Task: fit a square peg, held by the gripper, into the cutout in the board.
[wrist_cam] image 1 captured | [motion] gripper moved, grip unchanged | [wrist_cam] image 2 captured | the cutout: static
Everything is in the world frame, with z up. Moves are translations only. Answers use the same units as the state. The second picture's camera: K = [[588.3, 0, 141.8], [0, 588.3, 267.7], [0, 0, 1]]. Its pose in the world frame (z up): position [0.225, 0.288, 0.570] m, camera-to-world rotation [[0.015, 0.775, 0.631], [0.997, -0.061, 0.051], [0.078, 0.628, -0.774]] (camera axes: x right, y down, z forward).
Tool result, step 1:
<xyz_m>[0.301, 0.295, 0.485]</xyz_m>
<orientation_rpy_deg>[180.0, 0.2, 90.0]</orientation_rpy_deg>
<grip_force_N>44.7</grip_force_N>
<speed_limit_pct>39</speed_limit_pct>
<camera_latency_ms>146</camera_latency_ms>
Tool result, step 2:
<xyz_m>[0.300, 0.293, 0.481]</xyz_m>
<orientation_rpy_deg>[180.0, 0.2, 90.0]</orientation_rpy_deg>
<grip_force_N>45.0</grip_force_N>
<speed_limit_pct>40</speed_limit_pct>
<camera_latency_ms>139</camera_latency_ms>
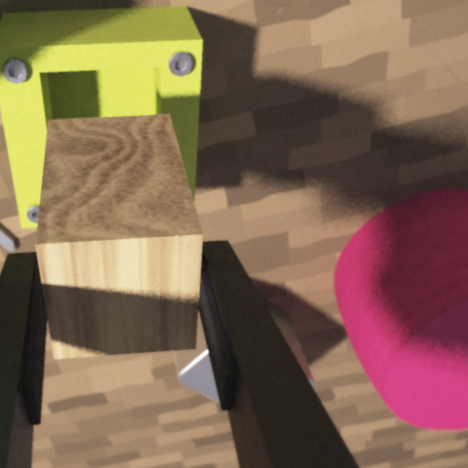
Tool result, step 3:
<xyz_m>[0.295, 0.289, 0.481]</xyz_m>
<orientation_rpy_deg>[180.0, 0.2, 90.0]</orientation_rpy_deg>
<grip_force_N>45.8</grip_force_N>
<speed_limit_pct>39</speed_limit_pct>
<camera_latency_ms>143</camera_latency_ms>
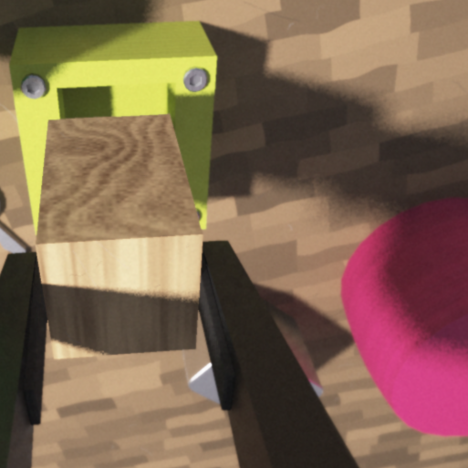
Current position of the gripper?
[0.295, 0.289, 0.481]
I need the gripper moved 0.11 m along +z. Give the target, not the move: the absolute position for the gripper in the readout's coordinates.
[0.295, 0.289, 0.591]
